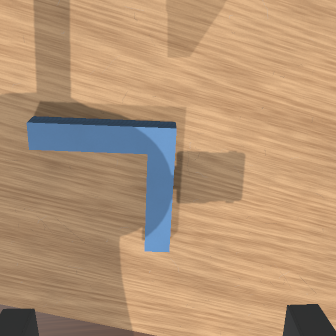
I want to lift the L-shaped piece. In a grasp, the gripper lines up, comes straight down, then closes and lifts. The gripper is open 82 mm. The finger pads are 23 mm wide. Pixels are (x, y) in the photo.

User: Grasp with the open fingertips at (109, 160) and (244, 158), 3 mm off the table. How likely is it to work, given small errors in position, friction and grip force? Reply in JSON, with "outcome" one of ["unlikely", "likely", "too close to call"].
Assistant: {"outcome": "unlikely"}
